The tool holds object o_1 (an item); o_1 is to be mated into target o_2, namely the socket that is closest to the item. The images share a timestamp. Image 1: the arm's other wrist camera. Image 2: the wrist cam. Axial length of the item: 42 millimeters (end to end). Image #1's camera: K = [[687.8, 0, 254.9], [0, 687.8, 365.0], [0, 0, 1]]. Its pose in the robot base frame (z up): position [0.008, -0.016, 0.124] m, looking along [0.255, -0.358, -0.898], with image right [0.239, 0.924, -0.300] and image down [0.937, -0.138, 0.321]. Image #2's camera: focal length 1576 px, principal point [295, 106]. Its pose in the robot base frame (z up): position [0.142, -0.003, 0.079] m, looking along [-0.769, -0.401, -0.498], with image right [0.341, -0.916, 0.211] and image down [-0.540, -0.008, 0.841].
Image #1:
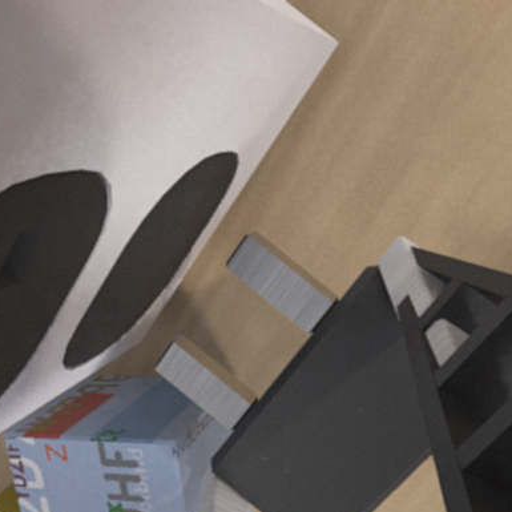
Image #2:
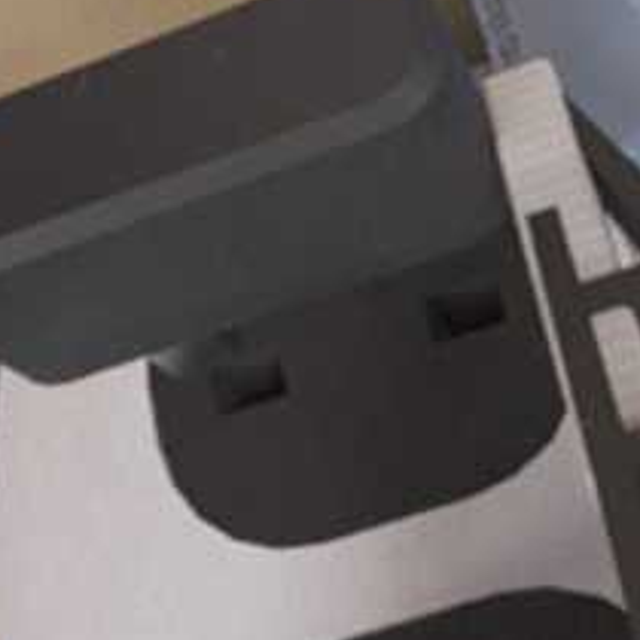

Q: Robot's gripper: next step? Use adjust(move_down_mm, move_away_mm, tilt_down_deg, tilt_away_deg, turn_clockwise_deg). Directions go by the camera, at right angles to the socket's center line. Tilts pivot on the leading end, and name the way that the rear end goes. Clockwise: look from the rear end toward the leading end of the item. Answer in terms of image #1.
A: adjust(0.2, -0.2, 0, 0, 0)
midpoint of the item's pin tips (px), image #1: [201, 301]
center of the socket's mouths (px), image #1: [153, 264]
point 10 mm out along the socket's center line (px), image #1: [201, 303]
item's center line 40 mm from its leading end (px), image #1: [397, 459]
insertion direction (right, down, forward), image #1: [-0.78, -0.63, 0.03]
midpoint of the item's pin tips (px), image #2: [320, 312]
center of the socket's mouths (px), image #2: [354, 345]
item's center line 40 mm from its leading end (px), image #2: [136, 132]
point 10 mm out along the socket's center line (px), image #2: [321, 313]
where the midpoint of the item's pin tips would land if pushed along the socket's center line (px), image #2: [352, 343]
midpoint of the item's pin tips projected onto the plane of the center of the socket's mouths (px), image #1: [154, 263]

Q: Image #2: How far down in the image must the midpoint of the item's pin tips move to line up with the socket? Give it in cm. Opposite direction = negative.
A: 0.02

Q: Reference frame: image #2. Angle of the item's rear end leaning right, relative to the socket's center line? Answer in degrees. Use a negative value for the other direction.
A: 0.1

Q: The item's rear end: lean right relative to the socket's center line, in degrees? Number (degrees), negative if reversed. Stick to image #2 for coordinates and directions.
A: 0.1
